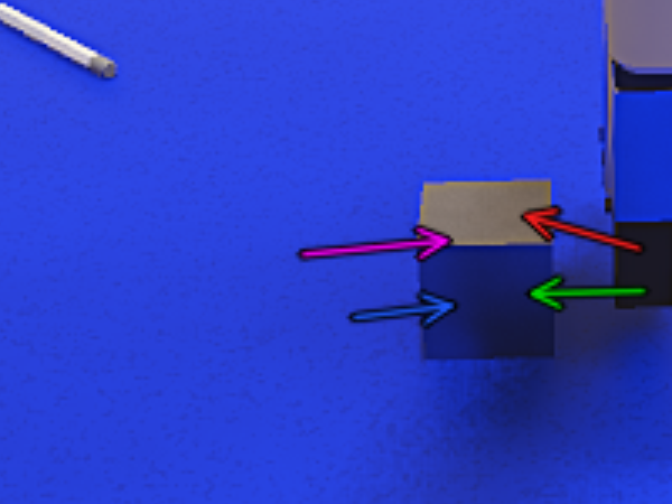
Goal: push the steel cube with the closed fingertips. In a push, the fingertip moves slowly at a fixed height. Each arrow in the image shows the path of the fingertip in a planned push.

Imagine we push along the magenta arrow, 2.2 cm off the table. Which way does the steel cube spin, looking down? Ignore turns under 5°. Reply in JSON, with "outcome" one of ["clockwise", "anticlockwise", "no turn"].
{"outcome": "clockwise"}

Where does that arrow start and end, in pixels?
From (302, 254) to (445, 240)
